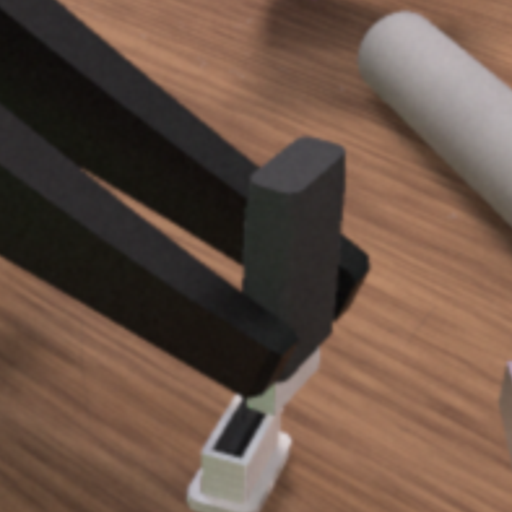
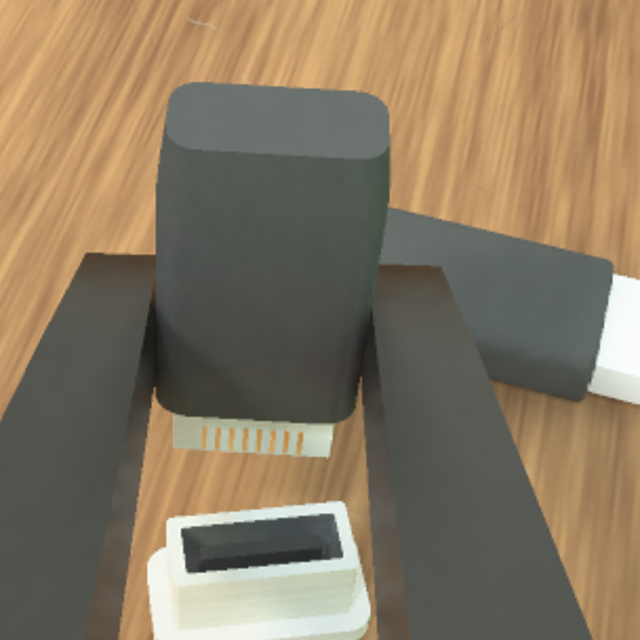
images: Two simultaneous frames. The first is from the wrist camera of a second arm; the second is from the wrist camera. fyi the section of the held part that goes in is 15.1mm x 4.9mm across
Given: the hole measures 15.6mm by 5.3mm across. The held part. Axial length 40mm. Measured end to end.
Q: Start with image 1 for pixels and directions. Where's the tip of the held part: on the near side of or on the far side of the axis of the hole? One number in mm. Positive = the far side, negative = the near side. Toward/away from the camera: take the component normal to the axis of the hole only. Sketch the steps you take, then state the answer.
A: Image 1: lower end at (283, 387), hole at (242, 426)
Image 2: lower end at (251, 434), hole at (261, 542)
Let g be the gap along the axis, d the offset away from image 1's camera, and s the offset to the right in image 1
s ≈ 6.1 mm
In image 1 it looks 6.5 mm out along the axis: 0.78 g + 0.63 d - 0.01 s = 6.5
In image 2 it looks -1.9 mm across the axis (right is positive): -0.87 d - 0.49 s = -1.9
Solving: g = 9.4 mm, d = -1.3 mm
Answer: -1.3
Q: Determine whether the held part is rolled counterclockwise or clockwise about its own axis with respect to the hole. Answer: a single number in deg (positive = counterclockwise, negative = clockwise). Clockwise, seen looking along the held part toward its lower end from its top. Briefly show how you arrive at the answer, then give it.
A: Across its lower end, its midline runs from (270, 382) to (296, 392)
Matched to the hole, that would run from (268, 383) to (297, 391)
So it's rolled about 10° clockwise
Answer: -10
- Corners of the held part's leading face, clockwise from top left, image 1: (292, 358), (318, 368), (273, 417), (246, 407)
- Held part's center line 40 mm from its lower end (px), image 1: (298, 165)
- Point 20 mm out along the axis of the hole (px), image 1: (248, 326)
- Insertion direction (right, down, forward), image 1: [-0.01, 0.84, 0.55]
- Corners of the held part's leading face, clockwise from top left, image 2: (175, 409), (329, 418), (329, 459), (172, 449)
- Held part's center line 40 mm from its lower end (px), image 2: (278, 123)
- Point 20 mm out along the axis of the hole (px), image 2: (272, 419)
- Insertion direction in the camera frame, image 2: [-0.03, 0.70, 0.71]
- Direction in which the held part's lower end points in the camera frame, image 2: [-0.04, 0.70, 0.71]
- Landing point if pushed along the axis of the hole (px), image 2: (247, 490)
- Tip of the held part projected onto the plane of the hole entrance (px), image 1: (279, 434)
